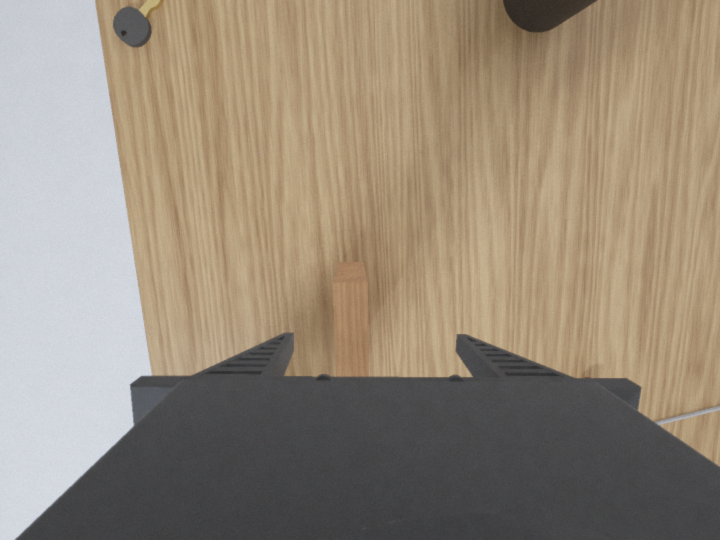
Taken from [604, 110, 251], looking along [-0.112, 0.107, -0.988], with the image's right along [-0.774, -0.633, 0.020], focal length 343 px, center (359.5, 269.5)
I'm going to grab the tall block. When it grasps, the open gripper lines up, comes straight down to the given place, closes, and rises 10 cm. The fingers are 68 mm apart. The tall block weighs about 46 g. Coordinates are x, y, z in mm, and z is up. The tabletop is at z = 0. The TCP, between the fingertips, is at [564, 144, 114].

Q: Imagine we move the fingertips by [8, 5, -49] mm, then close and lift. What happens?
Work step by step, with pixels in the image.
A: Open fingertips: [291, 308] and [413, 309]
Their height above the table: 65 mm
Way in: clear.
The fingers overlap it by 15 mm from their tips.
Width at the pads: 17 mm
Once gripped, the pads press on it head-on.
Weight: about 46 g
Center of mass: [351, 312], 9 mm horizontally from the middle of where it's gripped
The pads can hold that.
Answer: It's held firmly, and lifts cleanly.

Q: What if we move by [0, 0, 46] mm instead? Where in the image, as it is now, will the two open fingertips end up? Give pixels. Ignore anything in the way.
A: [266, 398] and [502, 399]
